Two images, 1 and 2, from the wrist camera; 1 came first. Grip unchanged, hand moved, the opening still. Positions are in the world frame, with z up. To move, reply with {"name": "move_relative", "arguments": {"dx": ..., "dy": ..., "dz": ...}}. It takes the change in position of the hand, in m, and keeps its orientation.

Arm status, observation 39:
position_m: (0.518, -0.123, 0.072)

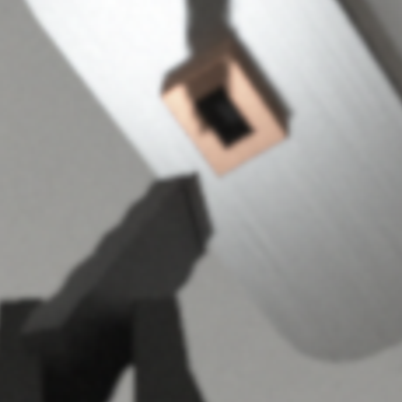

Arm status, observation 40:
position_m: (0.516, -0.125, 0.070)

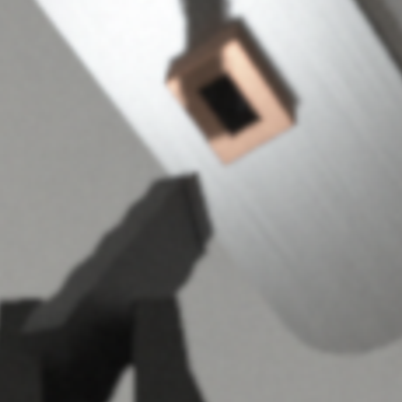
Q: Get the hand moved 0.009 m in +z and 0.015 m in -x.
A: {"name": "move_relative", "arguments": {"dx": -0.015, "dy": 0.000, "dz": 0.009}}
